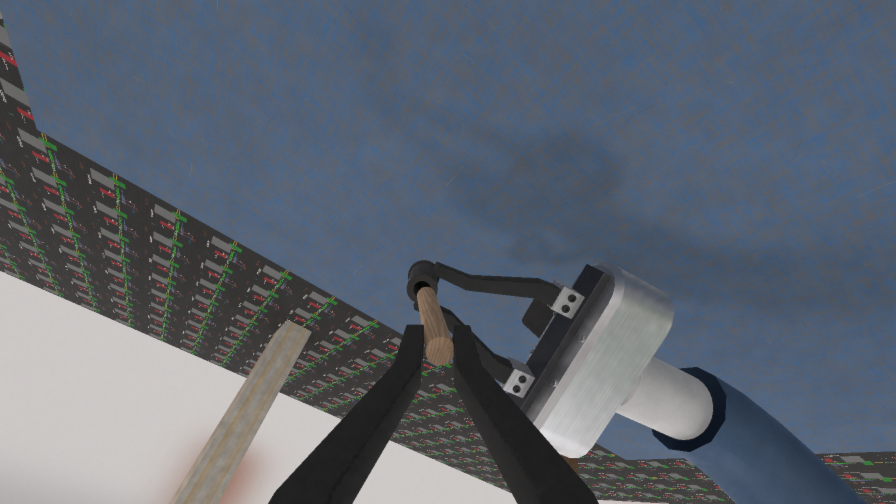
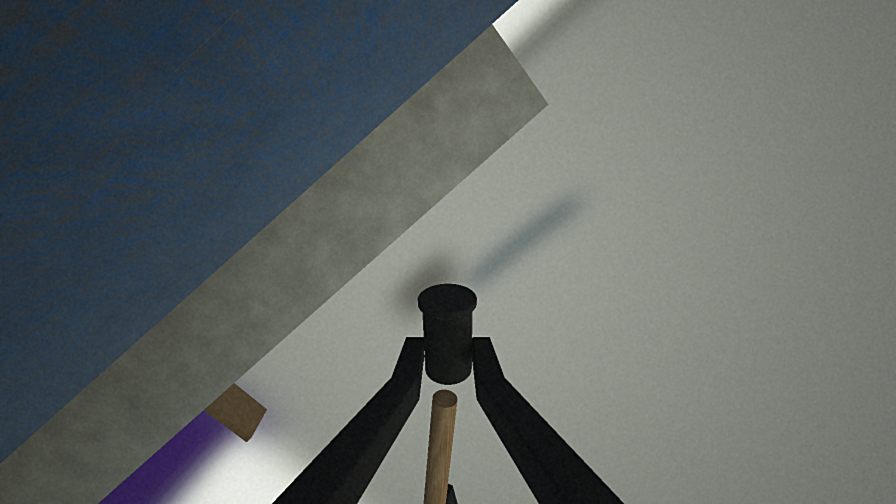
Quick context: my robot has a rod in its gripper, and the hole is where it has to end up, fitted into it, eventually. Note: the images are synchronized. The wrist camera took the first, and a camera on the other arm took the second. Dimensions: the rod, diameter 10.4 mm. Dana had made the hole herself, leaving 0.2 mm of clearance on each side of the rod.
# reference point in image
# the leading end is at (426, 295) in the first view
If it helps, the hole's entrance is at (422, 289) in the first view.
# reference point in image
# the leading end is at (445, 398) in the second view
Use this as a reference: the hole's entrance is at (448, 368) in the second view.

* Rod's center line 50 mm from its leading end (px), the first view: (433, 325)
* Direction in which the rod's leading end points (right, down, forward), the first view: [-0.12, -0.13, 0.98]
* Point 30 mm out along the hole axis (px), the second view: (449, 423)
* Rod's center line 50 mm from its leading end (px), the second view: (436, 485)
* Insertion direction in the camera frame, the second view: [-0.01, -0.92, -0.38]
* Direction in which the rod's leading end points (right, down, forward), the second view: [0.08, -0.94, -0.33]
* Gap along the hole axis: 13.3 mm
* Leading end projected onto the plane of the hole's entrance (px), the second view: (444, 372)
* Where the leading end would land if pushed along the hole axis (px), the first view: (426, 288)

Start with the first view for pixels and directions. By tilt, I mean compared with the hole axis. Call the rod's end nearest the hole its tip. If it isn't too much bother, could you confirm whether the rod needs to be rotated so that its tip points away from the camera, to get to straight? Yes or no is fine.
No

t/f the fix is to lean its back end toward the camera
false

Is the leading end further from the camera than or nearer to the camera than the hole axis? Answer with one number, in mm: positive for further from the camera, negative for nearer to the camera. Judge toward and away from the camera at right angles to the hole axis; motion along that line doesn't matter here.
-0.6

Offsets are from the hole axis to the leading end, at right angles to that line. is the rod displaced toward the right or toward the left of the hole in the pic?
toward the right

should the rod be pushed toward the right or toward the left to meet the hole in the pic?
toward the left

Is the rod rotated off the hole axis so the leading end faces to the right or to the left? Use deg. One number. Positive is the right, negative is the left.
-4.8

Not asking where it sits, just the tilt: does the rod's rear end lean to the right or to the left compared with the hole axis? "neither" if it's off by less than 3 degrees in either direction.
Right
